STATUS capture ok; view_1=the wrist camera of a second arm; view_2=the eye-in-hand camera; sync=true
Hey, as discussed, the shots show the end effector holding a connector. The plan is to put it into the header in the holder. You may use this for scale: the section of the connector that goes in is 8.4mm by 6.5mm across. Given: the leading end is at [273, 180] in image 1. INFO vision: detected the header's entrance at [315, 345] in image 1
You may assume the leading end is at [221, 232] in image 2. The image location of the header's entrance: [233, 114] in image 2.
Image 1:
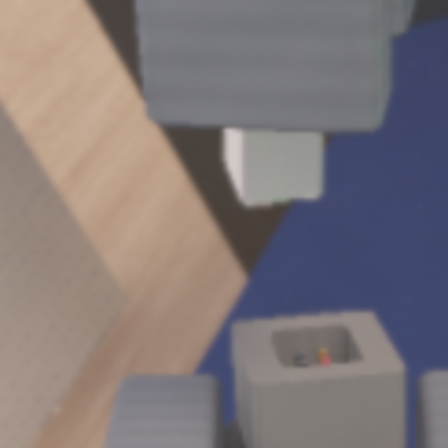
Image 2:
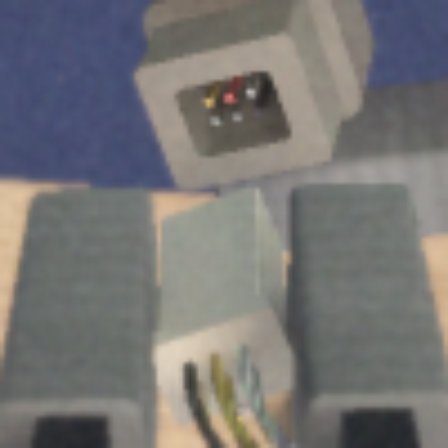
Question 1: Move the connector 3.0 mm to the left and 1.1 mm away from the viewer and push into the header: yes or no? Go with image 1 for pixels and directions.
No. That move goes the wrong way. Tilt the connector's back end 11° away from the viewer, pivoting on its leading end. Roll it 3° clockwise, as seen from its back end. Shift the connector 3.0 mm to the right and 1.1 mm away from the viewer. Then slide it straight in.
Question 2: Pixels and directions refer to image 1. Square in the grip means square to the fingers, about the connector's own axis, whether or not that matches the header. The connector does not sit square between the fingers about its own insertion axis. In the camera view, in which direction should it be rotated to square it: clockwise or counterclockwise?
Clockwise
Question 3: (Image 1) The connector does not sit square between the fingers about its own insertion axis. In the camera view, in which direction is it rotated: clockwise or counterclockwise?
Counterclockwise
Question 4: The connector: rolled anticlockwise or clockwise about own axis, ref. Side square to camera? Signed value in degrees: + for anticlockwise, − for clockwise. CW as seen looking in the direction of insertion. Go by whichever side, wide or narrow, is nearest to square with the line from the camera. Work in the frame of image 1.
10
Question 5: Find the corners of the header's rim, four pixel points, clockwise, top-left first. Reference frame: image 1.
[267, 330], [346, 324], [365, 361], [281, 368]
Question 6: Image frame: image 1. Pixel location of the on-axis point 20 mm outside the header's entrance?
[308, 116]
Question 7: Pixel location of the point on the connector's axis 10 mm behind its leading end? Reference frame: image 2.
[222, 298]
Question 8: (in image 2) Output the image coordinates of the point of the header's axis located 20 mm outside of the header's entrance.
[190, 234]
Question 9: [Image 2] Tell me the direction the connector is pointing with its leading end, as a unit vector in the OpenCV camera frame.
[-0.03, -0.43, 0.90]
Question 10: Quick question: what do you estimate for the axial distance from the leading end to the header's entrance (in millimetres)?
15.0
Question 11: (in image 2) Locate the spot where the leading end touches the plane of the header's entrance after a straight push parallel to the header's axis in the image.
[251, 143]
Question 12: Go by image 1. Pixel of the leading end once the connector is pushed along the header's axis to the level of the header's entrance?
[280, 351]
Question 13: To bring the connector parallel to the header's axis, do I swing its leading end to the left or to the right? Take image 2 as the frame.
Right
